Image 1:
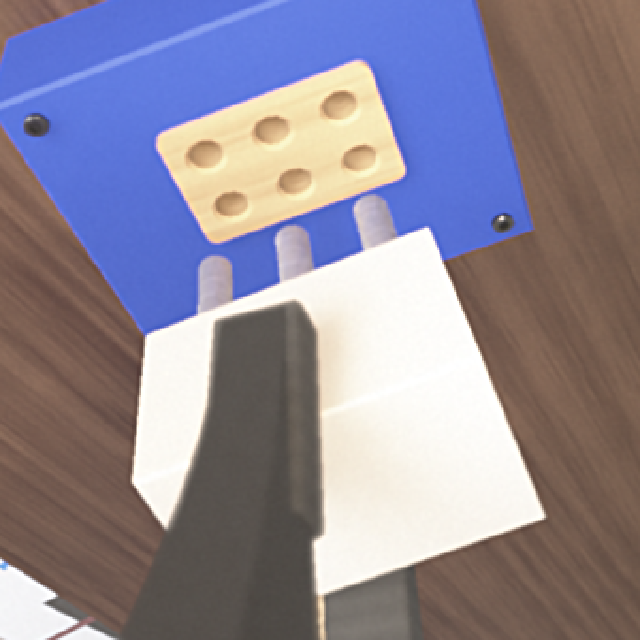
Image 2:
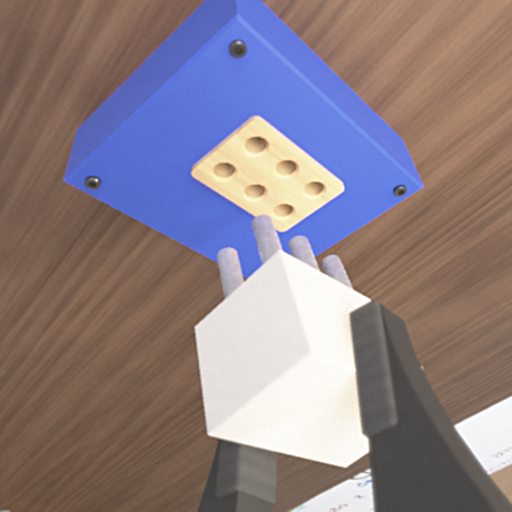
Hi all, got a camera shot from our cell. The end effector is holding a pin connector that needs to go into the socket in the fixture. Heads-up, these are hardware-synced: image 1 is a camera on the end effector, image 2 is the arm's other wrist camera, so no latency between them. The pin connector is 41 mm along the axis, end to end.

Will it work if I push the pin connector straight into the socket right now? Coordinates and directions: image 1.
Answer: Not yet. Tilt the pin connector's back end 9° away from the viewer, pivoting on its leading end. Roll it 2° clockwise, as seen from its back end. Then guide it straight in.

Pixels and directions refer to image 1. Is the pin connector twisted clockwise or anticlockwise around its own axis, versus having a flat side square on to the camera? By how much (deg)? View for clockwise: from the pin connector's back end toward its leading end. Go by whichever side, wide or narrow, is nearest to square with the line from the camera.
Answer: 14° anticlockwise
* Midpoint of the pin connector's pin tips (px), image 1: [307, 270]
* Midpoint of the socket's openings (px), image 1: [285, 159]
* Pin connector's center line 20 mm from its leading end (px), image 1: [323, 364]
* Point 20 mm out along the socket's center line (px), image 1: [301, 237]
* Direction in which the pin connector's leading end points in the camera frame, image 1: [-0.08, -0.44, 0.90]
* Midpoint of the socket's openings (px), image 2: [270, 181]
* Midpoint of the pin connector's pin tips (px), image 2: [280, 258]
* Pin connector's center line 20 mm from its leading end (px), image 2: [301, 325]
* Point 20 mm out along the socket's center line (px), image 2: [278, 236]
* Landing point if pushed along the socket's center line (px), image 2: [270, 181]
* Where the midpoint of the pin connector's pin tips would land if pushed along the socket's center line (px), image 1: [284, 160]
